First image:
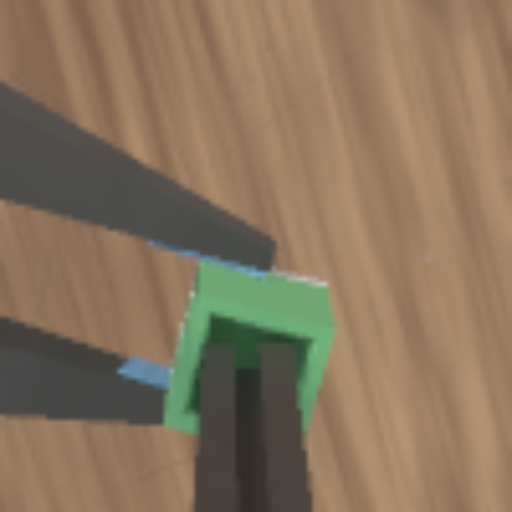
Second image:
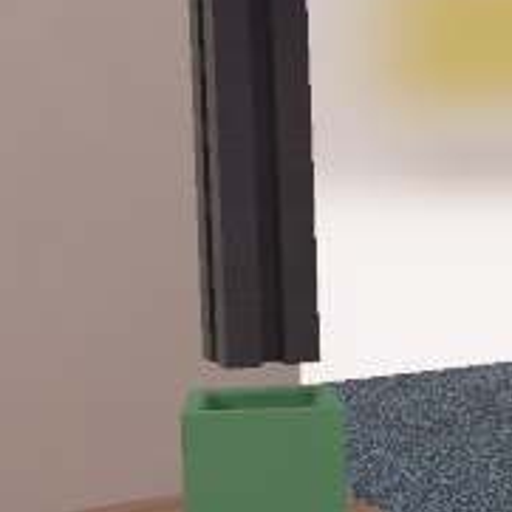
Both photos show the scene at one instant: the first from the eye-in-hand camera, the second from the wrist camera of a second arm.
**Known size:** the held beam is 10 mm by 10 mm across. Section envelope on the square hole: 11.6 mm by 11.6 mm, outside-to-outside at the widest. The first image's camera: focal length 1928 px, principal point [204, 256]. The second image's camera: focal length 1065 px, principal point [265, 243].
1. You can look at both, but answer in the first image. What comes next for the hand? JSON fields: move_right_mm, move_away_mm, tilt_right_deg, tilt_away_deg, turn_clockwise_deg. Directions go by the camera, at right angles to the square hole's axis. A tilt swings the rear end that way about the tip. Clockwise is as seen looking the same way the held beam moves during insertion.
{"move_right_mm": 0.1, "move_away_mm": 0.0, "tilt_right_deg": 0, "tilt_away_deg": 0, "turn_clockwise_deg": 17}
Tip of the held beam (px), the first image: [248, 387]
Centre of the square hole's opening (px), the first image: [249, 377]
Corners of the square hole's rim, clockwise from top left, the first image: [212, 316], [312, 342], [285, 437], [186, 412]
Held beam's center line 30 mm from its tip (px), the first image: [251, 473]
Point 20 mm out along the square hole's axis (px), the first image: [250, 429]
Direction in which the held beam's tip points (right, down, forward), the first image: [0.01, -0.21, 0.98]
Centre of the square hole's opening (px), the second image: [260, 397]
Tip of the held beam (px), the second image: [260, 360]
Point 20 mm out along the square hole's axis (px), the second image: [253, 208]
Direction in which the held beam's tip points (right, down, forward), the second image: [0.04, 1.00, 0.02]
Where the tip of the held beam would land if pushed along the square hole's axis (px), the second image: [261, 397]
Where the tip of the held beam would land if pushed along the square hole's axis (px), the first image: [248, 378]
